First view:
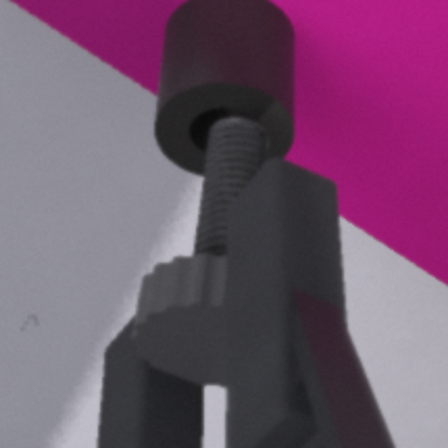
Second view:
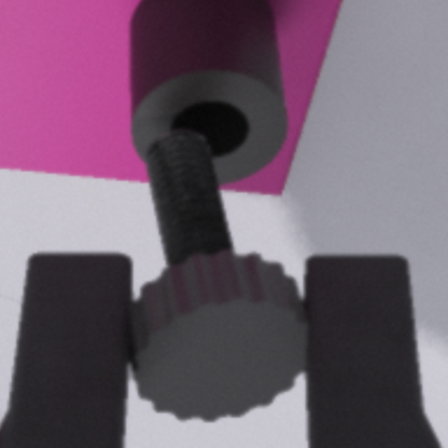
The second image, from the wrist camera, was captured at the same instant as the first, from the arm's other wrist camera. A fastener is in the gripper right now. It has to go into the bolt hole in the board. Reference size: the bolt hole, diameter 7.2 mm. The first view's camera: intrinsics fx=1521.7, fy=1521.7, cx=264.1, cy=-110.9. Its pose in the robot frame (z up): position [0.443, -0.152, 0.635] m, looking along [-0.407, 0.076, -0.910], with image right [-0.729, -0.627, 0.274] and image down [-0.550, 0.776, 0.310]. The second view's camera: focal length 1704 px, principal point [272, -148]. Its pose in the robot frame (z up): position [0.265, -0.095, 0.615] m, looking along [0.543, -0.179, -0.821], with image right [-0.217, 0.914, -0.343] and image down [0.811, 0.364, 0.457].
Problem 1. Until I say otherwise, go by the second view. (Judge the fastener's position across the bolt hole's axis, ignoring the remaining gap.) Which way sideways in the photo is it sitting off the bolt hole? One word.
left
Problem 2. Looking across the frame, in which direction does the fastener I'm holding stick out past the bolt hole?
To the left.
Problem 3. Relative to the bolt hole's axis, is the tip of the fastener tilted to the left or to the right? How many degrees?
left, 7.1°
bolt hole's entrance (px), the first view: [224, 132]
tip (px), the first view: [239, 134]
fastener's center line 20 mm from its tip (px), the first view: [216, 315]
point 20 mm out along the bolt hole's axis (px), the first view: [215, 295]
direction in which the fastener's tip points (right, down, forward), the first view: [0.09, -0.69, 0.72]
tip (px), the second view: [176, 152]
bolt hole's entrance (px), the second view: [209, 130]
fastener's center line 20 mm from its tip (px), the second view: [216, 330]
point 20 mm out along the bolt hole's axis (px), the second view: [222, 304]
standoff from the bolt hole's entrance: 2.7 mm
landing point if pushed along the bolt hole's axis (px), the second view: [175, 131]
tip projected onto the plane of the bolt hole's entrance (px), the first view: [240, 114]
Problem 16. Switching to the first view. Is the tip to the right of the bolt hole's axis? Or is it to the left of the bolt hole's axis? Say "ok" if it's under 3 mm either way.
ok
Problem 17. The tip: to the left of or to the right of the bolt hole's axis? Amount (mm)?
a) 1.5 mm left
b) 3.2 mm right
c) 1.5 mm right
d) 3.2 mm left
c
